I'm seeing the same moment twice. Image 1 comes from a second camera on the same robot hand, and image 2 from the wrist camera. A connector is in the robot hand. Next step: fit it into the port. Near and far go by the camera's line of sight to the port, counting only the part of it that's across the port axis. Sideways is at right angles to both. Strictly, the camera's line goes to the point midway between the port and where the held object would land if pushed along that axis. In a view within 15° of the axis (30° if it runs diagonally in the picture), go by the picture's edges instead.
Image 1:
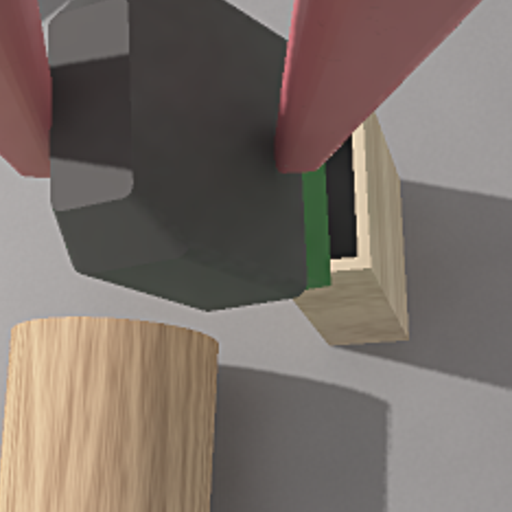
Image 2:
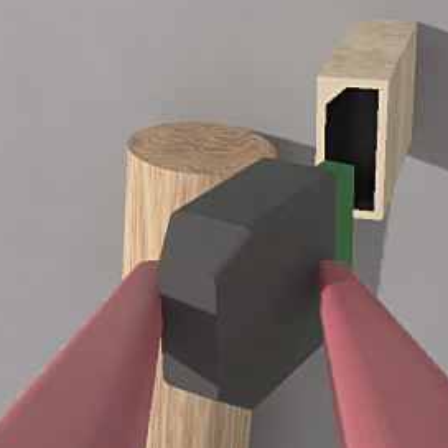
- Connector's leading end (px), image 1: [292, 197]
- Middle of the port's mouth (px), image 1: [317, 174]
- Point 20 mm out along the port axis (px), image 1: [287, 118]
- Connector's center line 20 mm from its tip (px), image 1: [198, 154]
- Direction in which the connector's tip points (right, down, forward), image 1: [0.56, 0.15, 0.81]
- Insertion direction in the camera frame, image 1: [0.28, 0.21, 0.94]
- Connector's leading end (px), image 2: [329, 223]
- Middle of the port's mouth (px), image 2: [350, 149]
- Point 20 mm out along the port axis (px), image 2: [328, 192]
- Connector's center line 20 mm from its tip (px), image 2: [263, 274]
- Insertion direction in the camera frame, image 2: [0.25, -0.36, 0.90]
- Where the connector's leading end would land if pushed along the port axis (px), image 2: [345, 190]
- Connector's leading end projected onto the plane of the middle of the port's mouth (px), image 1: [314, 232]
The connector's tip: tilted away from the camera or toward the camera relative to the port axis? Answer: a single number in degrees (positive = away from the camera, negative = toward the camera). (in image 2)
-8
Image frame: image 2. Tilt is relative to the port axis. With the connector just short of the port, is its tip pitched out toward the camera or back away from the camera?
Out toward the camera
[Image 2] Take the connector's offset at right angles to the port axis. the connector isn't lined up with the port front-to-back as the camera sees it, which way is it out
back, away from the camera
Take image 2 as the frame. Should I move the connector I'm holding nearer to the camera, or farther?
I should move it nearer.
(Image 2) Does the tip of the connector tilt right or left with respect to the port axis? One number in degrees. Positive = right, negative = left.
16
